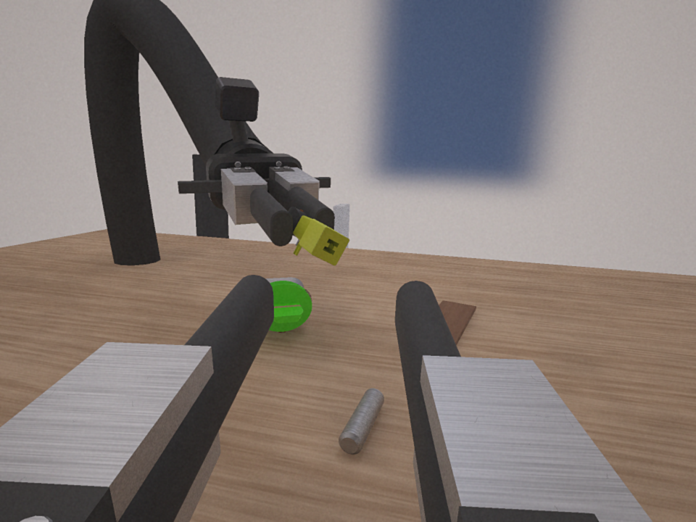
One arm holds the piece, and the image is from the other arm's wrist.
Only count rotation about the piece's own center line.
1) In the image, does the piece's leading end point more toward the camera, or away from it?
toward
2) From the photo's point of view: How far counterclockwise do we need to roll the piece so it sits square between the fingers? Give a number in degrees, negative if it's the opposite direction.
31
